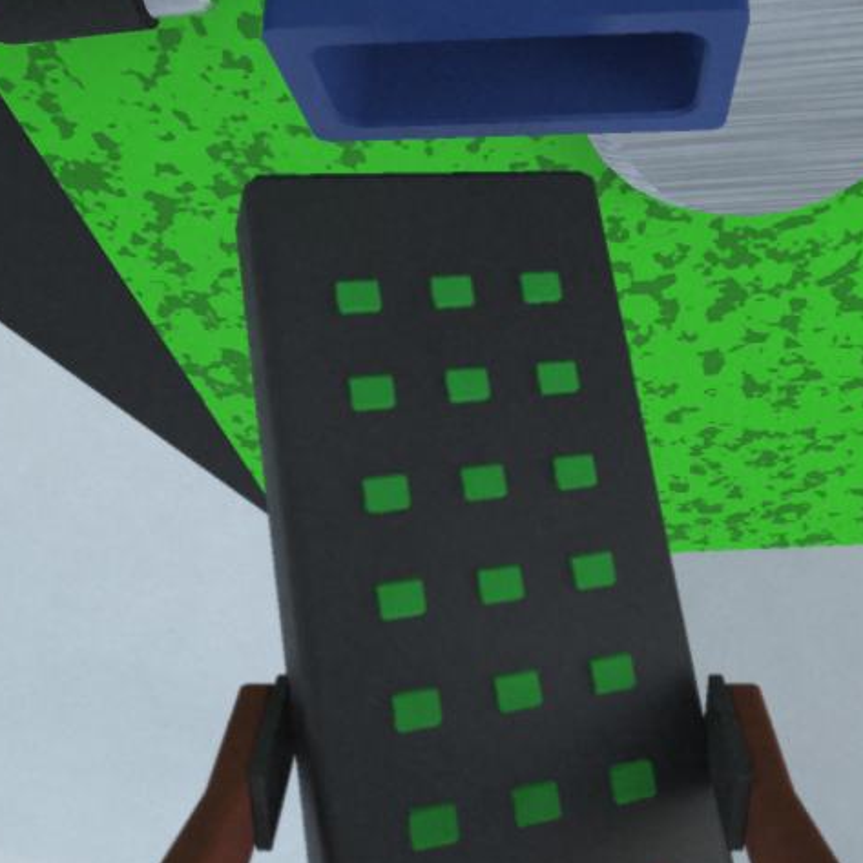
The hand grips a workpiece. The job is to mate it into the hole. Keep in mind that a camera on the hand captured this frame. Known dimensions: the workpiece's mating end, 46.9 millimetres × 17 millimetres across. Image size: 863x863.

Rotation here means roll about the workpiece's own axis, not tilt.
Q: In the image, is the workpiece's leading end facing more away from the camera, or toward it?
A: away
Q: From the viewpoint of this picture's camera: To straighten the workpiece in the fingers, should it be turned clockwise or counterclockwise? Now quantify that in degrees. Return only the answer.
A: 17.6° counterclockwise
